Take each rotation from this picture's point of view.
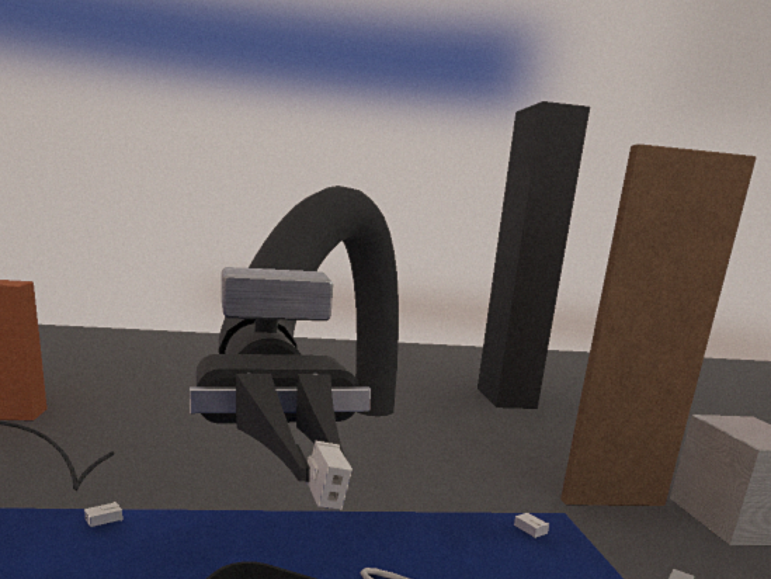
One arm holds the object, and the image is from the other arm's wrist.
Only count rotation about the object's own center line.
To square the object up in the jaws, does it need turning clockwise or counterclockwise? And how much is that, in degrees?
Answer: Counterclockwise, 11°
